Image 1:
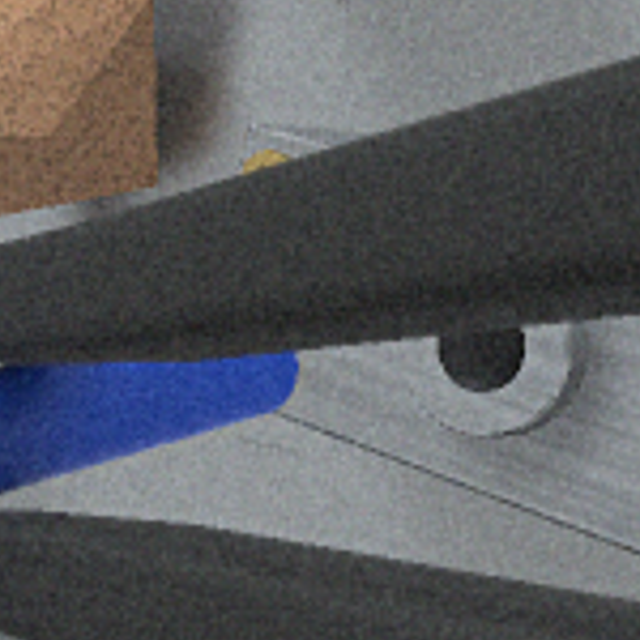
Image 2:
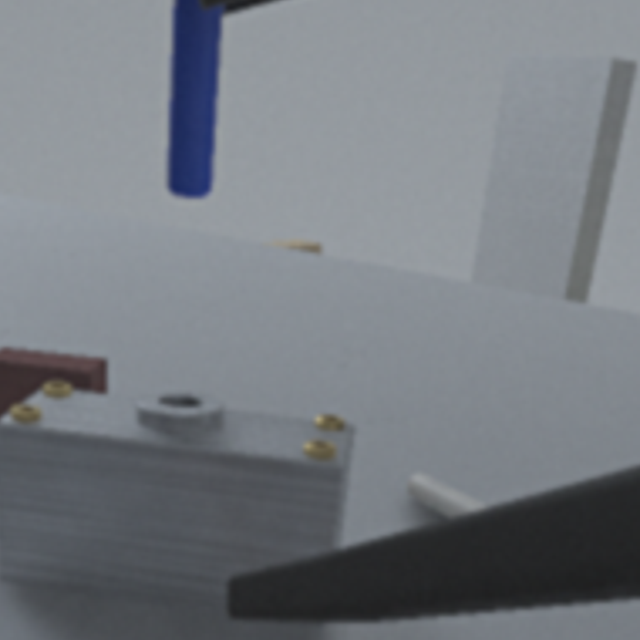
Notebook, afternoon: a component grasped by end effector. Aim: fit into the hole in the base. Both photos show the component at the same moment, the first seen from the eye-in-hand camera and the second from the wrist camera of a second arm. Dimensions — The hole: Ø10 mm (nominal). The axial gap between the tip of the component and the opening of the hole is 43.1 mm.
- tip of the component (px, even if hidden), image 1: x=258, y=360
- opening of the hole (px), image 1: x=480, y=345
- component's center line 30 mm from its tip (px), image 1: x=54, y=415
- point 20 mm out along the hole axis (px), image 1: x=386, y=352
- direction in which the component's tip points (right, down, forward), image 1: [0.66, -0.14, 0.74]
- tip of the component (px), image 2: x=189, y=194
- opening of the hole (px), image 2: x=180, y=401
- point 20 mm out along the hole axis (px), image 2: x=184, y=309
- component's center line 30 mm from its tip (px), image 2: x=197, y=27
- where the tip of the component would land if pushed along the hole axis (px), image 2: x=179, y=401
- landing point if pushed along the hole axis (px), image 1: x=479, y=344
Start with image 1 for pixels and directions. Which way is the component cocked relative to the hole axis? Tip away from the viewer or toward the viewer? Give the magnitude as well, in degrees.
toward, 1 degree
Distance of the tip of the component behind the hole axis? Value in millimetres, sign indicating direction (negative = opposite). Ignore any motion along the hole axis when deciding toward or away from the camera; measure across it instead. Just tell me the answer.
0
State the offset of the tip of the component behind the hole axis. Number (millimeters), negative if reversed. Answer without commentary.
0
